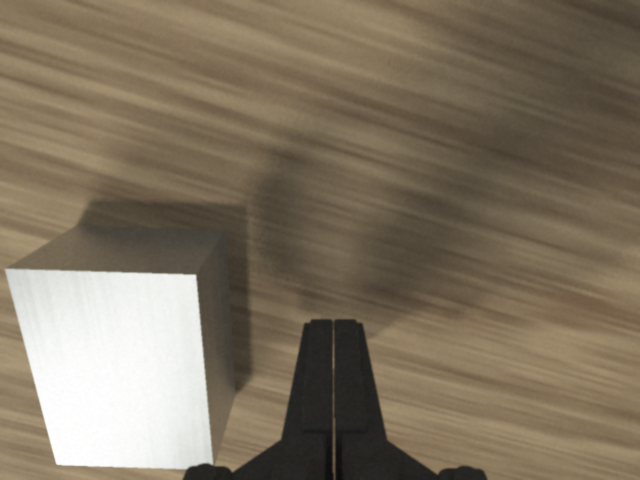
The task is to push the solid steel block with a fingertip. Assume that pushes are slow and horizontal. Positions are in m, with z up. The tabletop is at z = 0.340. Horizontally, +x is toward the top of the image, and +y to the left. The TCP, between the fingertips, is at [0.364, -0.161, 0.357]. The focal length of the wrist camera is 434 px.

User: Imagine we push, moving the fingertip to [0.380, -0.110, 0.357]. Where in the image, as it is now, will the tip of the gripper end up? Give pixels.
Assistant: [146, 304]

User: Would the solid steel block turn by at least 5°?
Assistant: Yes.
